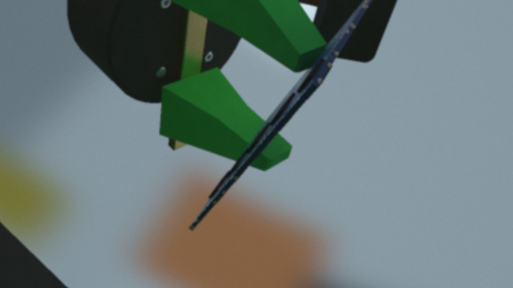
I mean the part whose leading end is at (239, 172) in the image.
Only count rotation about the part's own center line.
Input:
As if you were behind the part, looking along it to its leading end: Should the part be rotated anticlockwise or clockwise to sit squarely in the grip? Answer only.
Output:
Clockwise
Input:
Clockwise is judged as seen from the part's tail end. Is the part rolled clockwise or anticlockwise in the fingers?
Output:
Anticlockwise
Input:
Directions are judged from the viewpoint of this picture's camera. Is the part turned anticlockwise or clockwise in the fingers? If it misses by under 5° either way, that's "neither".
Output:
Clockwise
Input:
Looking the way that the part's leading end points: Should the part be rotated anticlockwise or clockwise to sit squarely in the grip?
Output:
Clockwise
